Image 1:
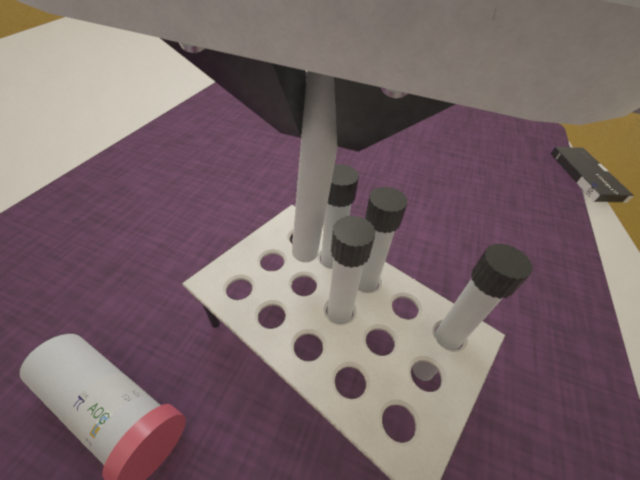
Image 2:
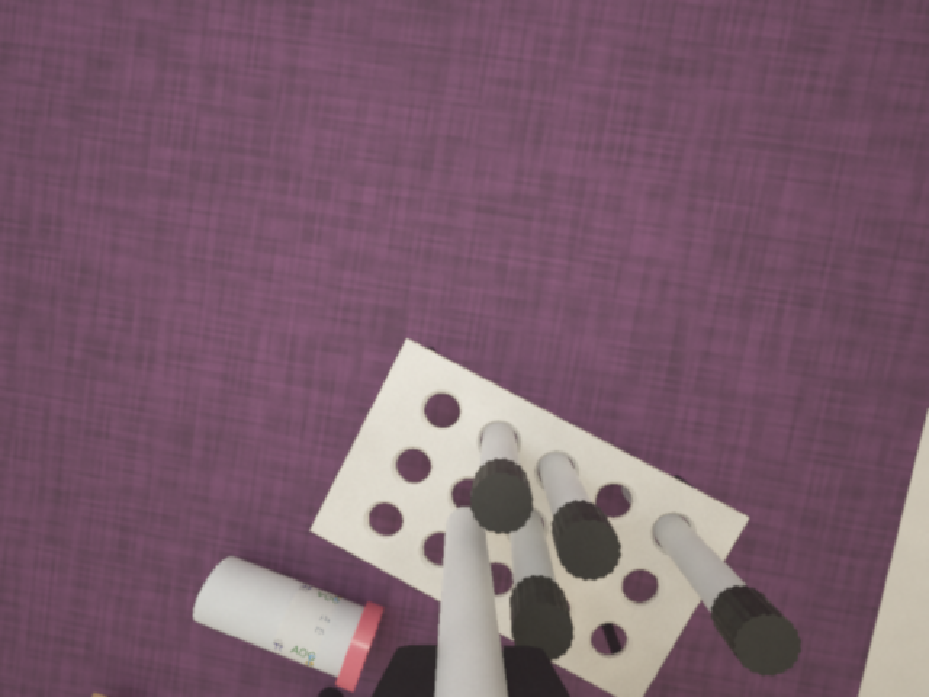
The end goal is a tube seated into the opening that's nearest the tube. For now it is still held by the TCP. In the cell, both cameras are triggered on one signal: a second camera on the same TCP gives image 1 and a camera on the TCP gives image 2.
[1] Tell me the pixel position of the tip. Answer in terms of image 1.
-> (304, 253)
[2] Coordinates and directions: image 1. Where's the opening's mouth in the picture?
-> (304, 283)
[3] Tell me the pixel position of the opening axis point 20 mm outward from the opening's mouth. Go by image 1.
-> (304, 259)
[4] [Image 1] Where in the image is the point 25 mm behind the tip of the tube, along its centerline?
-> (310, 213)
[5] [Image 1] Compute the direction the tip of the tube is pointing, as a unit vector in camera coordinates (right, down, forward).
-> [-0.12, 0.67, 0.73]
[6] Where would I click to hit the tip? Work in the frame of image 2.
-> (465, 524)
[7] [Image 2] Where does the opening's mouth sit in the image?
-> (469, 497)
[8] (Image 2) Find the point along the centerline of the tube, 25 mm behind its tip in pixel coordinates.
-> (466, 567)
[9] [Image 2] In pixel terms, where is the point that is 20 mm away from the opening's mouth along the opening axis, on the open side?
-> (465, 521)
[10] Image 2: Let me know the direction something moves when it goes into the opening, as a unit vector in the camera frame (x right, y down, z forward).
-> [0.06, -0.06, 1.00]
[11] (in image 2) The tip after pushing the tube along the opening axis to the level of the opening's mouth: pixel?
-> (469, 495)
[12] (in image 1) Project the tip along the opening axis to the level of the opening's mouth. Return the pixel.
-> (304, 282)
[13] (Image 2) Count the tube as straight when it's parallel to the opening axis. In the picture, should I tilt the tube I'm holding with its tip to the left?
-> No
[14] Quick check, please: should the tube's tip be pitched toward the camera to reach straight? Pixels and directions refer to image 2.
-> Yes
